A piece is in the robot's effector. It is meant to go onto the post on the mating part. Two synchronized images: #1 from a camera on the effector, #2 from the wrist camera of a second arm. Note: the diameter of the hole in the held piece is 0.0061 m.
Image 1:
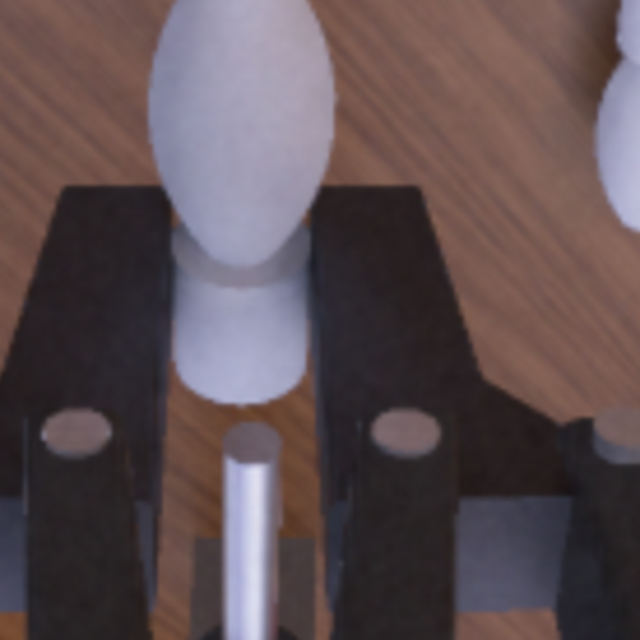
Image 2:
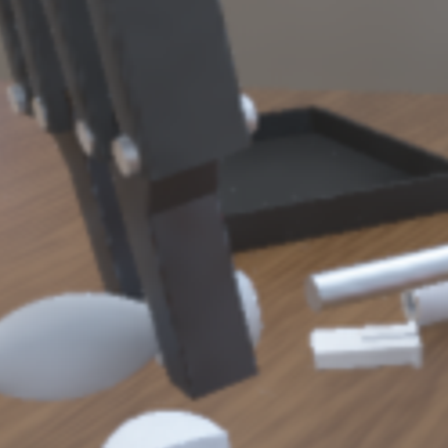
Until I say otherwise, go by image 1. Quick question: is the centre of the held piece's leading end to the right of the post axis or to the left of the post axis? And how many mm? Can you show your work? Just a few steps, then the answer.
Leading end at (240, 359), post at (251, 443)
Gap along the axis ≈ 11.7 mm
Pushed straight on, it lands at (240, 446)
Its miss has a component of 11.4 px to the left
Scale that way ≈ 10.57 px/mm
Offset = 11.4 / 10.57 = 1.1 mm
=> Left, 1.1 mm
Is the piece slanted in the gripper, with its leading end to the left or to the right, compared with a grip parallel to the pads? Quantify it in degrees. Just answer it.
0°
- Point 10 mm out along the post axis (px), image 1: (252, 369)
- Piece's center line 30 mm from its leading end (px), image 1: (241, 87)
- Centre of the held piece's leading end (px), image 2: (245, 309)
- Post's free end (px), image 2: (312, 294)
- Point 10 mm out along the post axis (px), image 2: (252, 307)
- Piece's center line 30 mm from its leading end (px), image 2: (51, 350)
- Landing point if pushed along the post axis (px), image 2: (315, 294)
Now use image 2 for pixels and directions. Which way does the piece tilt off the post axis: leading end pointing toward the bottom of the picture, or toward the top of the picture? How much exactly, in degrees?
0°
